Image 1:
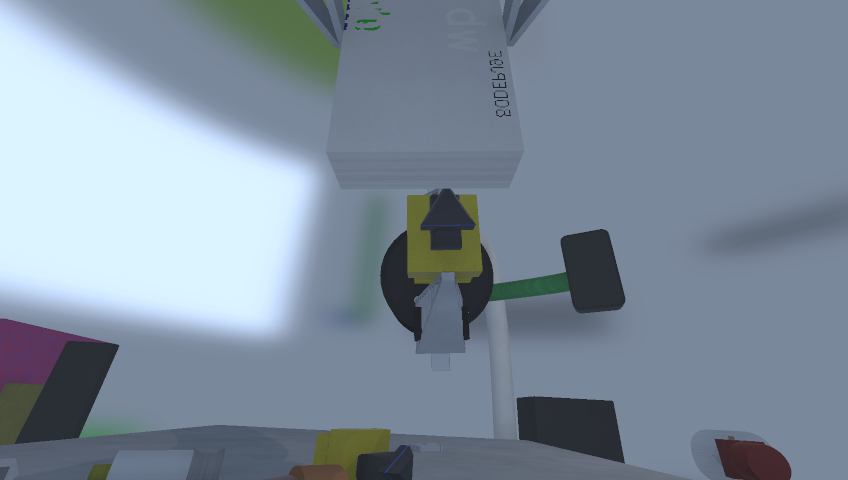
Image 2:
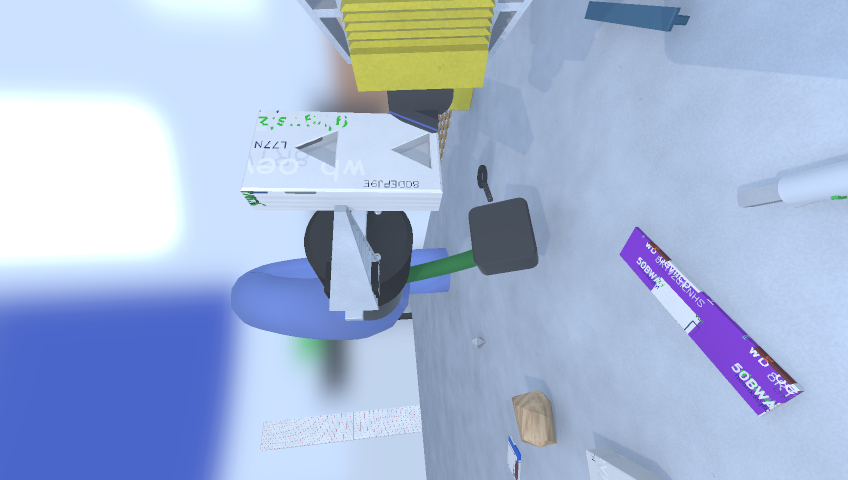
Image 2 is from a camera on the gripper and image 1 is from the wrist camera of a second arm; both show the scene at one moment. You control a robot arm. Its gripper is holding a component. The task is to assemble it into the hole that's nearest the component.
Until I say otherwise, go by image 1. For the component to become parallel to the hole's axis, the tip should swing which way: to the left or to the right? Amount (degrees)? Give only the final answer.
1° left
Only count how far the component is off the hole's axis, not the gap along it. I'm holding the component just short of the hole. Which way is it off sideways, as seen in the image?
Right.
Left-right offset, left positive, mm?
-8.4 mm
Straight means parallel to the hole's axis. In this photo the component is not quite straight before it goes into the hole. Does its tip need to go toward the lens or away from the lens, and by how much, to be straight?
Away from the lens, 5°
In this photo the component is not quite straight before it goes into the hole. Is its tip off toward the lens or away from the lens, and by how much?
Toward the lens, 5°
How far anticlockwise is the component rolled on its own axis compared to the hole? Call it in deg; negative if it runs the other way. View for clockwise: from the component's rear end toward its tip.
-1
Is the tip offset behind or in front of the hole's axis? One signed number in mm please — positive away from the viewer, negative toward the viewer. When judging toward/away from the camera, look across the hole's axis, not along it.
+0.9
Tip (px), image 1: [448, 205]
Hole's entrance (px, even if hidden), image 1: [424, 160]
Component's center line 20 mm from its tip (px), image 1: [444, 226]
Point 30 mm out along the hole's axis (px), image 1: [424, 212]
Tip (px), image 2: [421, 120]
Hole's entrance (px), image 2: [417, 149]
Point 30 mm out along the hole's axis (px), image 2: [422, 93]
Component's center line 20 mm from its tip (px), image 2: [419, 72]
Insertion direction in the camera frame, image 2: [-0.08, 0.43, 0.90]
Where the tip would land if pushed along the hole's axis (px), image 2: [417, 164]
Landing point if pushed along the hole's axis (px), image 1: [454, 159]
